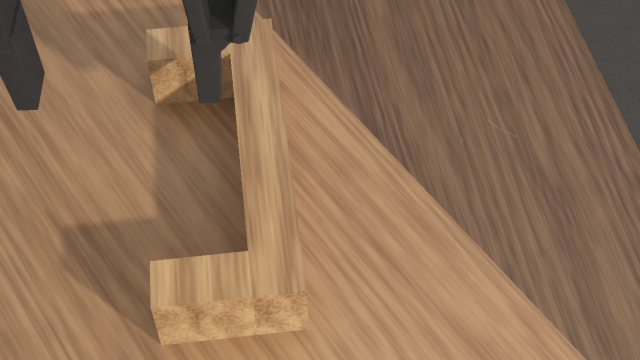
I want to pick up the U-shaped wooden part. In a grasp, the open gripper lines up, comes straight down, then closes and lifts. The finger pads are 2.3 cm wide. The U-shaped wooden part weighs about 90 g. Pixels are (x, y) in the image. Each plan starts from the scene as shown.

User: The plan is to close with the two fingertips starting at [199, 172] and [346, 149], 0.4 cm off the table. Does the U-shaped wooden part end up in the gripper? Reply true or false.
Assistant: true

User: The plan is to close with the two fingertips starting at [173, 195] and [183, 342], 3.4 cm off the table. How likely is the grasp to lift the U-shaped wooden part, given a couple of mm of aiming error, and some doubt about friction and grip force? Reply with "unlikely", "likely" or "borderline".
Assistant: unlikely

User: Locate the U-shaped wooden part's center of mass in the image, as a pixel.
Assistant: [242, 165]

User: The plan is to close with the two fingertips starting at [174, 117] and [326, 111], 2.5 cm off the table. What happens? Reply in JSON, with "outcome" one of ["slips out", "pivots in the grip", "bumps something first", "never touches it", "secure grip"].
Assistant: {"outcome": "secure grip"}

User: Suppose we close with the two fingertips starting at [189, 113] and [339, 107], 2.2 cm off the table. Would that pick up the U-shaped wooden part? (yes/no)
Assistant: yes

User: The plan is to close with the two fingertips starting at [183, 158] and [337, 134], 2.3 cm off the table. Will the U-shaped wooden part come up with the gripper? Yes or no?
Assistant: Yes

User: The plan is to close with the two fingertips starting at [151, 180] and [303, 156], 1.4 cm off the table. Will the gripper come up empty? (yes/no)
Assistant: no
